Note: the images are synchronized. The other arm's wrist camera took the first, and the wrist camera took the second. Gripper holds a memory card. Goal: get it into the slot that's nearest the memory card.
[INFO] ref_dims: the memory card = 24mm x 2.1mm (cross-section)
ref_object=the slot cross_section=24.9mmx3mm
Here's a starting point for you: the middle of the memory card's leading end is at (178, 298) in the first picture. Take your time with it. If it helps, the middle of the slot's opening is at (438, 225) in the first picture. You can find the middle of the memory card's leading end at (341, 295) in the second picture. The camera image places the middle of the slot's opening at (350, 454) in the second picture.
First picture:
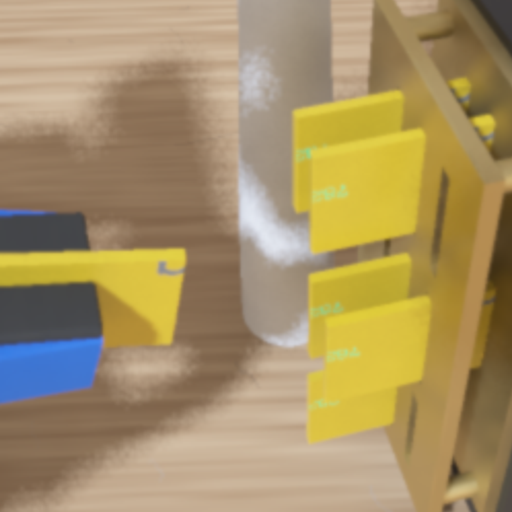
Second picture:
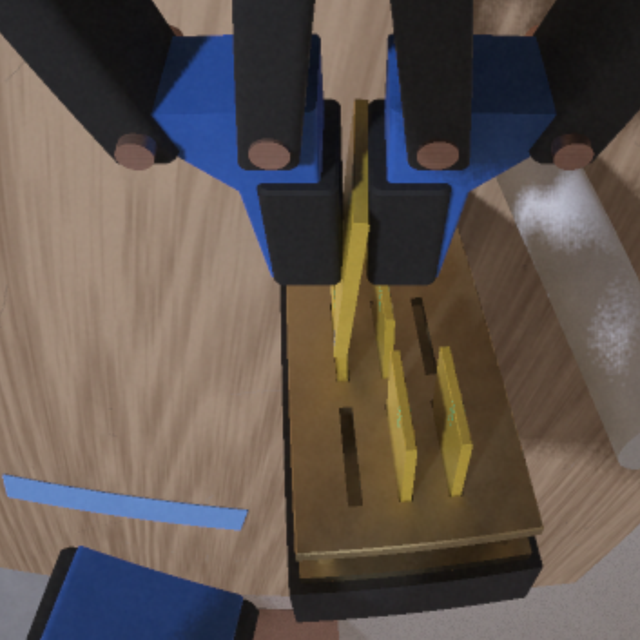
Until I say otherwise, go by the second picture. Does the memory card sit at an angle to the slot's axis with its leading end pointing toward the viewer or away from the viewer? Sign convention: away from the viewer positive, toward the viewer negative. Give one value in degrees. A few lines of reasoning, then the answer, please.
If it were straight, the memory card would be seen about 44° from end-on
It's seen about 35° from end-on
Its tail end leans 44 - 35 = 9° toward the viewer, so its leading end points away from the viewer
=> +9
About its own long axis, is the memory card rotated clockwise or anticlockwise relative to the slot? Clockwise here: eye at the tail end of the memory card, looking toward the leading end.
clockwise
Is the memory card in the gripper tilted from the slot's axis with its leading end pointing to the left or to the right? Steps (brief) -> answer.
Leading end at (341, 295)
30 mm back along its center line: (359, 166)
If it were straight, that would be at (337, 143)
The difference has a component of 21.1 px to the right
At about 7.35 px/mm, that's 21.1 / 7.35 = 2.9 mm
Its tail end leans asin(2.9 / 30) = 6° that way, so its leading end points to the left
=> left
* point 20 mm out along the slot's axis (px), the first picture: (324, 249)
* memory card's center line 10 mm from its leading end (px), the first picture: (116, 301)
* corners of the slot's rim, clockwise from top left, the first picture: (442, 166), (449, 179), (435, 279), (429, 266)
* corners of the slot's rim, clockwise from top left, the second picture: (338, 407), (352, 406), (363, 505), (348, 506)
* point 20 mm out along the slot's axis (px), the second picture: (349, 400)
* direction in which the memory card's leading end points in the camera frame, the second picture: [-0.10, 0.68, 0.73]
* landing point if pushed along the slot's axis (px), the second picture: (345, 441)
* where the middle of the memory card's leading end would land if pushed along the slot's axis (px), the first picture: (438, 242)
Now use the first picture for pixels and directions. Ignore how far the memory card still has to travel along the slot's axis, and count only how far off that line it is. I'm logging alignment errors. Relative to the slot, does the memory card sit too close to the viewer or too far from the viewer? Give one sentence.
It sits too far from the viewer.
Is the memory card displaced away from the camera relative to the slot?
Yes
